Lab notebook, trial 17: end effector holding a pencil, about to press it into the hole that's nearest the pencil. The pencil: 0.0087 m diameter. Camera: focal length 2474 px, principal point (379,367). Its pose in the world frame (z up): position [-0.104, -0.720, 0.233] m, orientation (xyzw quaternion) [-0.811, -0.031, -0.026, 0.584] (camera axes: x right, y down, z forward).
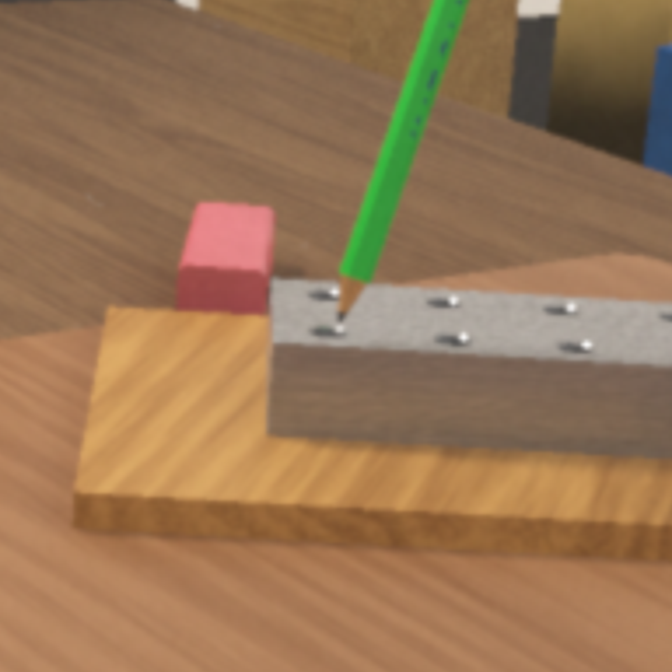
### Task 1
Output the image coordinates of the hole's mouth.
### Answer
(328,331)
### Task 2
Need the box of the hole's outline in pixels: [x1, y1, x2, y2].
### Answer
[310, 326, 346, 337]
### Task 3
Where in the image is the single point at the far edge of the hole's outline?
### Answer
(328,326)
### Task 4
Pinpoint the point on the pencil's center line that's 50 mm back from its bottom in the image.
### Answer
(402,140)
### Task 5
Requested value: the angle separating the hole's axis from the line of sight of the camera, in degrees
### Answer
72.3 deg
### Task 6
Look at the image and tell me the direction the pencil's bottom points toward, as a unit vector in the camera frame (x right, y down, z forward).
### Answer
[-0.33, 0.94, 0.07]
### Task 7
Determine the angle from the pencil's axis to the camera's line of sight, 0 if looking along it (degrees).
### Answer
86.8 deg
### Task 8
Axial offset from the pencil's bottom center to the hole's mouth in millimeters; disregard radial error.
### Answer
4.9 mm
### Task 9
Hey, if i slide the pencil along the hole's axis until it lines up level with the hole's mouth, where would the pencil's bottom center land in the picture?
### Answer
(337,341)
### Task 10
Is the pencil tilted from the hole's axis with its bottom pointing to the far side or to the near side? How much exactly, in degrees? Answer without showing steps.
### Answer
near side, 14.1 deg
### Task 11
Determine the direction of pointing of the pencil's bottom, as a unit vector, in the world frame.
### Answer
[-0.25, -0.24, -0.94]
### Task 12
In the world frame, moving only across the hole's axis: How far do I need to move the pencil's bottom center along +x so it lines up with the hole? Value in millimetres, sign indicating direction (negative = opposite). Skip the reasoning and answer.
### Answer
-2.7
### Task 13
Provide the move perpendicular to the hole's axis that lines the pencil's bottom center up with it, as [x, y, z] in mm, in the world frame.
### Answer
[-2.7, 7.6, 0.0]
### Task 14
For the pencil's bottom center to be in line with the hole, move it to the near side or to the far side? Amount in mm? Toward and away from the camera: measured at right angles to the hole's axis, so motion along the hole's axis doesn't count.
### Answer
Hard to tell from this view: probably between 4.0 mm to the far side and 17.0 mm to the far side. I'd look again from closer, or from another side.
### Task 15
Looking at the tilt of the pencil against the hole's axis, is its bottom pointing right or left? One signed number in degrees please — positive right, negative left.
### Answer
-14.8
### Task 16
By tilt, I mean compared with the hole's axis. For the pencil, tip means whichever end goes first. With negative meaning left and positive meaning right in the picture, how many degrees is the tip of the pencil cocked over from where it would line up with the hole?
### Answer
-14.8°
